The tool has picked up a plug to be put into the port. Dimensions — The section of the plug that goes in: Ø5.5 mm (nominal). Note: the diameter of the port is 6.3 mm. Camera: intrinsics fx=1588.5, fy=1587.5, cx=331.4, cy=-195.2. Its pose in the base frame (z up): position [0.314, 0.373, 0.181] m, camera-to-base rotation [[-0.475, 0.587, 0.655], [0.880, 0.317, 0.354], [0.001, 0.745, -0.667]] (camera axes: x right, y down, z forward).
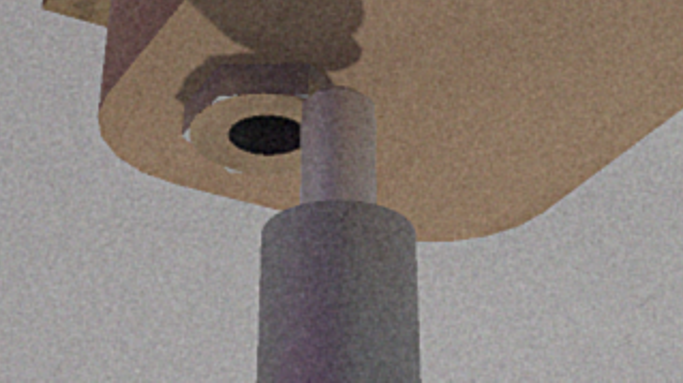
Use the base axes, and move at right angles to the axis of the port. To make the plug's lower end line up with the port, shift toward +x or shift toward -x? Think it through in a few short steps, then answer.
Move to the right ≈ -5.3 mm, along [-0.46, 0.89, 0.00]
Move away from the viewer ≈ 5.7 mm, along [0.89, 0.46, 0.00]
x: -5.3 × -0.46 + 5.7 × 0.89 = 7.5 mm
Final answer: +x
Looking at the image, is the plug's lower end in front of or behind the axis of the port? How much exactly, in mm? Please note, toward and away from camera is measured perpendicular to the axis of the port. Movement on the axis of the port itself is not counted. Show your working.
Tip at (338, 98), port at (268, 135)
Gap along the axis ≈ 0.2 mm
Pushed straight in, it lands at (338, 96)
Its miss has a component of 38.9 px toward the viewer
Scale that way ≈ 6.82 px/mm
Offset = 38.9 / 6.82 = 5.7 mm
Final answer: In front, 5.7 mm
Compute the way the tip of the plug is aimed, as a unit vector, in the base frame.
[-0.02, -0.01, -1.00]
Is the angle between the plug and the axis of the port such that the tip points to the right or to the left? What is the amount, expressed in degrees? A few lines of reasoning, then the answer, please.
Tip at (338, 98)
20 mm back along its center line: (338, 361)
If it were straight, that would be at (339, 359)
The difference has a component of 0.4 px to the left
At about 15.0 px/mm, that's 0.4 / 15.0 = 0.0 mm
Its rear end leans asin(0.0 / 20) = 0° that way
Final answer: 0°
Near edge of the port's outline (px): (267, 113)
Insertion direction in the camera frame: [0.00, -0.74, 0.67]
